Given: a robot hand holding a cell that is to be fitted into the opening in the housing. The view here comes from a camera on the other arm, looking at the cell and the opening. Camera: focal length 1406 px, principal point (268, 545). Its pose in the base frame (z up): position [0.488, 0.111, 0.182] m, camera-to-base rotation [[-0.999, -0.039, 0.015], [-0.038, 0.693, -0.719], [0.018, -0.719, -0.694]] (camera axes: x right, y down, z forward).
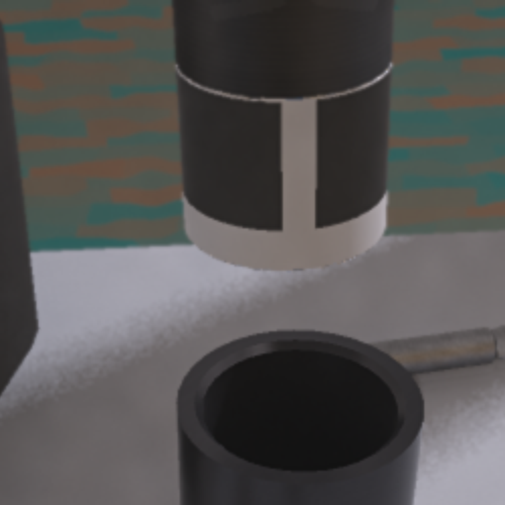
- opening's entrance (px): (300, 402)
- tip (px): (285, 225)
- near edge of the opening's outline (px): (298, 466)
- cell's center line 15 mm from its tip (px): (283, 85)
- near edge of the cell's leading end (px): (282, 273)
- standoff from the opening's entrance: 19.8 mm
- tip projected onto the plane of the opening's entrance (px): (280, 377)
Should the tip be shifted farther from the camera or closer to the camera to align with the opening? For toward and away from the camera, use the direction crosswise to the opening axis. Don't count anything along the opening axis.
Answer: closer
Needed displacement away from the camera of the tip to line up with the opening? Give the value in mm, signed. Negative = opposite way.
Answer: -4.5
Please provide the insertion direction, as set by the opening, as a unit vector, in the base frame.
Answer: [0.00, 0.00, -1.00]
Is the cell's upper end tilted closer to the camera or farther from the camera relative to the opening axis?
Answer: farther
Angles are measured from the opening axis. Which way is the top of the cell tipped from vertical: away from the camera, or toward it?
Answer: away
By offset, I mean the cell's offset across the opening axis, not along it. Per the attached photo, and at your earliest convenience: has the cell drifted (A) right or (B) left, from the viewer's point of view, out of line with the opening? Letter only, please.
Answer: B
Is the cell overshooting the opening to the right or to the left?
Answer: left
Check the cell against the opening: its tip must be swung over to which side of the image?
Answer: Left
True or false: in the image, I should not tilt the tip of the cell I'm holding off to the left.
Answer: False
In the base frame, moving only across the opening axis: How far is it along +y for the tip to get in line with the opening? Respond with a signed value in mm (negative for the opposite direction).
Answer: 4.5
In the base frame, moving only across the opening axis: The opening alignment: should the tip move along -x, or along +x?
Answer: -x
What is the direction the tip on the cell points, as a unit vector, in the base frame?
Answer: [-0.04, 0.08, -1.00]
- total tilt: 5°
